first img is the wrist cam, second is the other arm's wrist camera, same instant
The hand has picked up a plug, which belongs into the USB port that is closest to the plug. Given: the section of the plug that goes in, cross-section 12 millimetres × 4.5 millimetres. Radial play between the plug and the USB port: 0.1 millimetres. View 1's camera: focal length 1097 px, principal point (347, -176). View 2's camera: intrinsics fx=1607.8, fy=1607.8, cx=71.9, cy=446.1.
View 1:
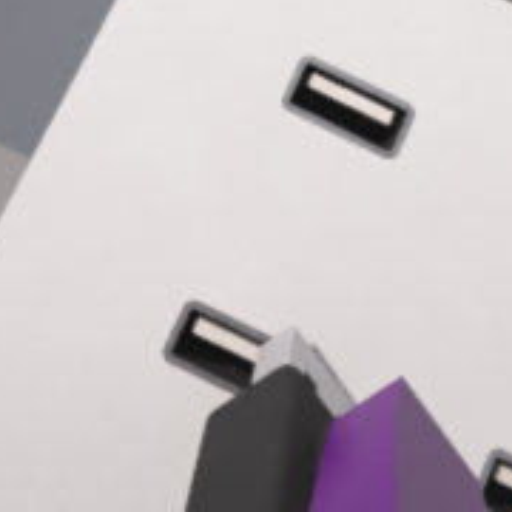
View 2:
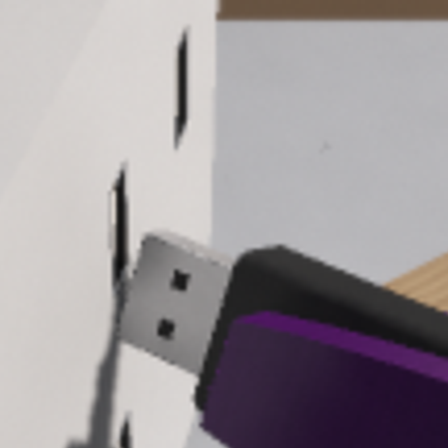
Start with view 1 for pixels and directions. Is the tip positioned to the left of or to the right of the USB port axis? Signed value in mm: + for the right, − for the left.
7

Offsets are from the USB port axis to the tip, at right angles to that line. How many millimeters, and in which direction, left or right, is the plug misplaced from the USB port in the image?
7 mm, right

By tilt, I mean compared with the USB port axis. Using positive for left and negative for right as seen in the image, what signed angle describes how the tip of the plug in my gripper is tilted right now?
-9°

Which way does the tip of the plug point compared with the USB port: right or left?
Right

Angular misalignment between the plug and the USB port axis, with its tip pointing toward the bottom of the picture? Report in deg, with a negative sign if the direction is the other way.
-19

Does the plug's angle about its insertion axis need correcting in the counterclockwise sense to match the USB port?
Yes.

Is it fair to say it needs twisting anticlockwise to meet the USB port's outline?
Yes

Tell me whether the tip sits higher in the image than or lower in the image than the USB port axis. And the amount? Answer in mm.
lower, 2 mm

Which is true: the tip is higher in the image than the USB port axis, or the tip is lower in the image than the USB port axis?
lower
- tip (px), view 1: (310, 382)
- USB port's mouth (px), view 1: (235, 356)
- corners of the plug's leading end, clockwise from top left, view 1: (257, 347), (294, 322), (364, 418), (327, 442)
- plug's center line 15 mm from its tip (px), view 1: (301, 486)
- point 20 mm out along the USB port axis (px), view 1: (244, 411)
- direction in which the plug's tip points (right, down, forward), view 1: [0.02, -0.08, 1.00]
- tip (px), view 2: (139, 283)
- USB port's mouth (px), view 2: (119, 229)
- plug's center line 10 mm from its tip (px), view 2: (218, 318)
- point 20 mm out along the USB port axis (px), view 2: (313, 258)
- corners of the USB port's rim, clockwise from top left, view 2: (124, 166), (126, 262), (114, 290), (111, 194)
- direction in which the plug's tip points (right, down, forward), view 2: [-0.80, -0.41, 0.45]
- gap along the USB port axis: 2 mm
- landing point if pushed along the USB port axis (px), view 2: (123, 280)
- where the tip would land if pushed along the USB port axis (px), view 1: (308, 378)

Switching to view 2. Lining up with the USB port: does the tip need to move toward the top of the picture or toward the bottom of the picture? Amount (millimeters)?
up, 5 mm

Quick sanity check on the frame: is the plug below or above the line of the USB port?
Below
